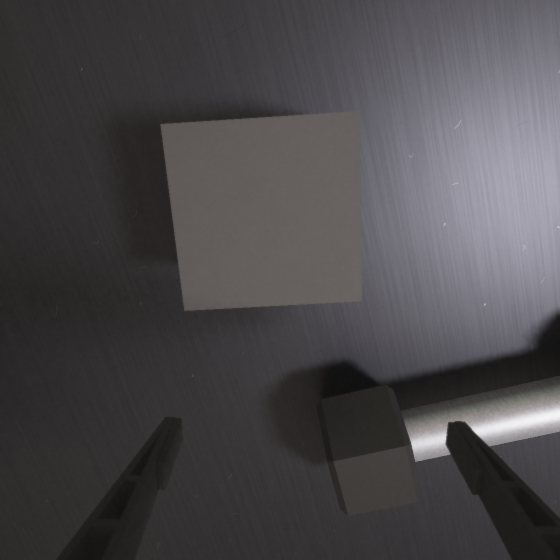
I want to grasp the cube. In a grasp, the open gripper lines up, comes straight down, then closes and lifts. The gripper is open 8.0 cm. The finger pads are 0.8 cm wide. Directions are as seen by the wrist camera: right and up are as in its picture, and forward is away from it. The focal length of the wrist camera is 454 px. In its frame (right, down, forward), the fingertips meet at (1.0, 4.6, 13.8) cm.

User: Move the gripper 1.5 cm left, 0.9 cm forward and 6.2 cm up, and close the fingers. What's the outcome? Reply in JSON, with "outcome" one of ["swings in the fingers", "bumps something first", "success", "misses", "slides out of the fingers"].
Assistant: {"outcome": "misses"}

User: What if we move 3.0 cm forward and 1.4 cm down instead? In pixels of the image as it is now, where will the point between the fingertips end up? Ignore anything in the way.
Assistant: (308, 441)

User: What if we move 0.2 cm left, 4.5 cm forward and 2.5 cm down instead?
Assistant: (301, 456)

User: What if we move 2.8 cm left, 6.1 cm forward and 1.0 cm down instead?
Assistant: (239, 407)

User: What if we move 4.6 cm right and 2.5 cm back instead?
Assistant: (505, 463)

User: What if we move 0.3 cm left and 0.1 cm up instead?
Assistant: (304, 428)

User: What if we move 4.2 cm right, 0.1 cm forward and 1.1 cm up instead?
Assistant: (452, 394)

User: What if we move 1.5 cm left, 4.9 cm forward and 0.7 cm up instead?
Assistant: (269, 374)
